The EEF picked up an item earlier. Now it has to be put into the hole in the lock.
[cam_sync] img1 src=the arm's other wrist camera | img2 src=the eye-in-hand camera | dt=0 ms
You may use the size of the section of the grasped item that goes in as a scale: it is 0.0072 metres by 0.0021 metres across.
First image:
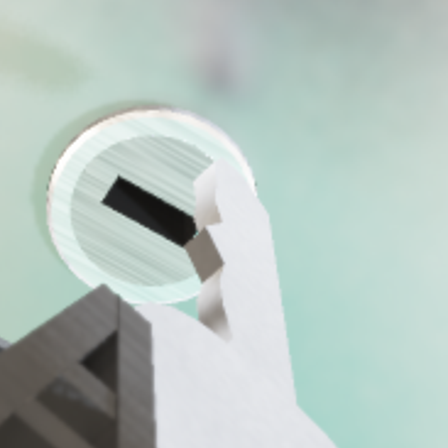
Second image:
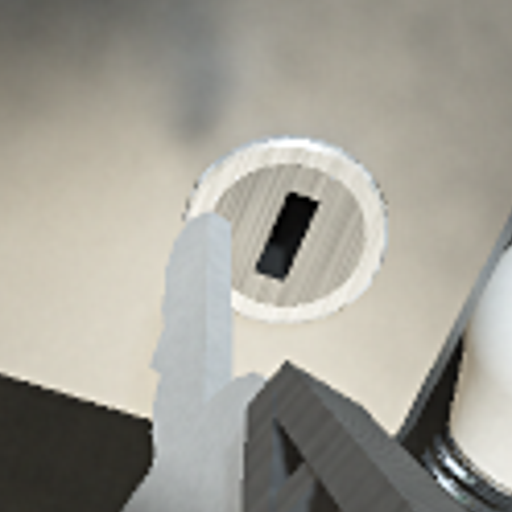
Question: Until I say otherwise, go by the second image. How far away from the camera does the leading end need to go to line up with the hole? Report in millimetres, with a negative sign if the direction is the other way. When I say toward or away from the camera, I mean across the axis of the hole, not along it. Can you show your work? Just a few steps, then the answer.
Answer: The second image: leading end at x=193, y=235, hole at x=286, y=236
The first image: leading end at x=222, y=175, hole at x=152, y=212
Let g be the gap along the axis, d the offset away from the second image's camera, and s the offset to the right in the second image
s ≈ -7.4 mm
In the second image it looks -0.6 mm out along the axis: 0.43 g + 0.9 d + 0.06 s = -0.6
In the first image it looks -2.7 mm out along the axis: 0.4 g - 0.15 d + 0.9 s = -2.7
Solving: g = 8.3 mm, d = -4.2 mm
Final answer: 4.2
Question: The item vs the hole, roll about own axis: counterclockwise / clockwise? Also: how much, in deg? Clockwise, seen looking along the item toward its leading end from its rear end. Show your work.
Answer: Across its leading end, its midline runs from x=182, y=229 to x=205, y=242
Matched to the hole, that would run from x=181, y=231 to x=206, y=239
So it's rolled about 14° clockwise
Final answer: 14 deg clockwise
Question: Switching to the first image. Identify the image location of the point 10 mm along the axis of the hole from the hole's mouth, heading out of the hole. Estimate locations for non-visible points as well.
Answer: x=152, y=266
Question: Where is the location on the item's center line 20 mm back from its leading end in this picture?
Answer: x=234, y=295
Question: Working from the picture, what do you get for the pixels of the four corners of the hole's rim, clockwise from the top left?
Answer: x=118, y=174, x=203, y=222, x=185, y=249, x=100, y=202
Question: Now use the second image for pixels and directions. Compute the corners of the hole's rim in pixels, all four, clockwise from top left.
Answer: x=288, y=190, x=320, y=201, x=284, y=281, x=253, y=271
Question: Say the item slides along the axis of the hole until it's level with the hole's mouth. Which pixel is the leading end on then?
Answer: x=195, y=193
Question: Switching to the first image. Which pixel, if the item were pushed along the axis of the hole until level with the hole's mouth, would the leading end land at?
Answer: x=218, y=134
